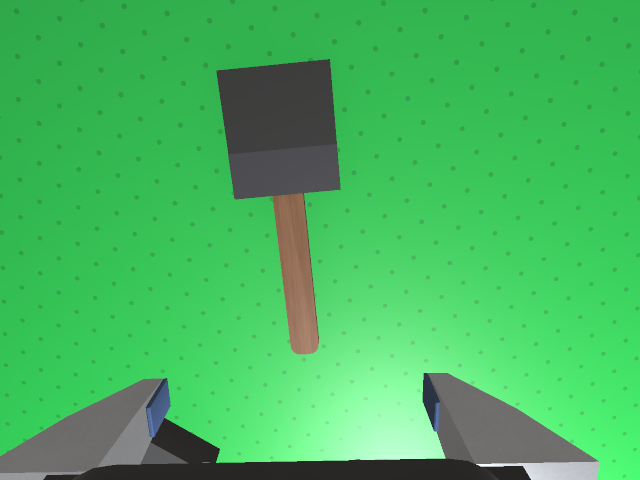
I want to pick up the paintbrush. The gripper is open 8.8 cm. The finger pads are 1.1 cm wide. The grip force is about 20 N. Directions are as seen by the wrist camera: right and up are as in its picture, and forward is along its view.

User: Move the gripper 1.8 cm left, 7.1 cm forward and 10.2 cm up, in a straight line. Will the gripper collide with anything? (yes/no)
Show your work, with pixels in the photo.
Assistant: Path of the gripper's tip: (295, 389) to (268, 142)
Height above the table: 13.1 cm to 3.6 cm
Nothing is in the way.
Answer: no

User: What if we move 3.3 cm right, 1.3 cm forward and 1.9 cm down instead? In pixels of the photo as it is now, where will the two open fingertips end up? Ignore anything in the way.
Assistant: (267, 430) and (501, 425)

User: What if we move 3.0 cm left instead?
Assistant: (82, 391) and (335, 386)

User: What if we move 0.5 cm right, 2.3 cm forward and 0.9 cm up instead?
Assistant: (202, 348) and (422, 343)

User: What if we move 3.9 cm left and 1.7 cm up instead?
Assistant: (58, 342) and (311, 337)
